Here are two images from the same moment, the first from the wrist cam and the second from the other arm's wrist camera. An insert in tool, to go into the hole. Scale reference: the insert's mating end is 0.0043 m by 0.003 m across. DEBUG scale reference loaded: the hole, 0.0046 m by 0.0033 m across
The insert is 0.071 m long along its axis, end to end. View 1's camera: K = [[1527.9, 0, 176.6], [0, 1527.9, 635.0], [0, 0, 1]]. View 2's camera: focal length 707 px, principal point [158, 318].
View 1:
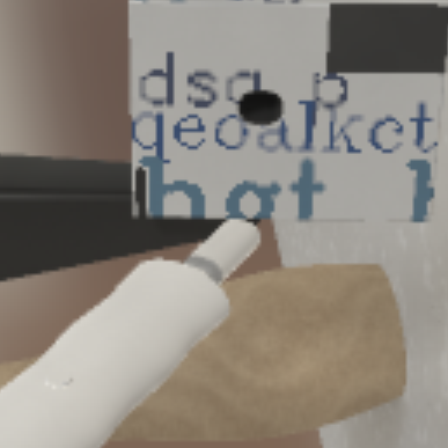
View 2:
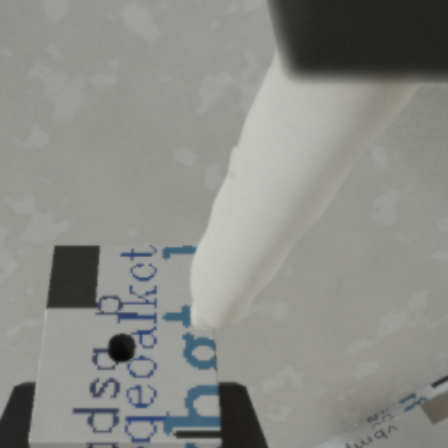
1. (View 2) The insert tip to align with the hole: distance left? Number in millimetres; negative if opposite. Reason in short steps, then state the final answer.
Leading end at [203, 312], hole at [121, 347]
Gap along the axis ≈ 8.9 mm
Pushed straight in, it lands at [200, 356]
Its miss has a component of 78.6 px right
Scale that way ≈ 7.73 px/mm
Offset = 78.6 / 7.73 = 10.2 mm
Final answer: 10.2
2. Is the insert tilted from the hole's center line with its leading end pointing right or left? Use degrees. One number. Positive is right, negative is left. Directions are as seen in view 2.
-5
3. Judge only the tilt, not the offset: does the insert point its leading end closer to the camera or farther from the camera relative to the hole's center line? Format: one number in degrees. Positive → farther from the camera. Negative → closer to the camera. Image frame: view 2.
24
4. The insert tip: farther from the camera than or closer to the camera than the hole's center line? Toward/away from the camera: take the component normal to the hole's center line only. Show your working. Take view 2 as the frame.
View 2: leading end at [203, 312], hole at [121, 347]
View 1: leading end at [242, 232], hole at [260, 107]
Let g be the gap along the axis, d the offset away from view 2's camera, and s the offset to the right in view 2
s ≈ 10.2 mm
In view 2 it looks 3.5 mm out along the axis: 0.6 g + 0.8 d - 0.07 s = 3.5
In view 1 it looks -1.2 mm across the axis (right is positive): 1.0 d + 0.02 s = -1.2
Solving: g = 8.9 mm, d = -1.4 mm
Final answer: Closer
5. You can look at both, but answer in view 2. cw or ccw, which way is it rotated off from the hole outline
cw
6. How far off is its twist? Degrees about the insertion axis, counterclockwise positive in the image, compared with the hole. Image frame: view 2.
-6
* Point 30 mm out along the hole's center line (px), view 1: [254, 216]
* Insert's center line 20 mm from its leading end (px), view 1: [152, 320]
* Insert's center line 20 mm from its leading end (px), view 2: [234, 256]
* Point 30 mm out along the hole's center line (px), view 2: [109, 163]
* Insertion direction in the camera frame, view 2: [0.00, 0.63, 0.78]
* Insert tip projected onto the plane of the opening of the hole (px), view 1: [245, 201]
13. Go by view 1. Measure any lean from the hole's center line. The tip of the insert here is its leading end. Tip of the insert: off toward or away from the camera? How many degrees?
Toward, 6°
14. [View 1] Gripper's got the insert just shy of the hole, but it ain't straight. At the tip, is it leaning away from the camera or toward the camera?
Toward
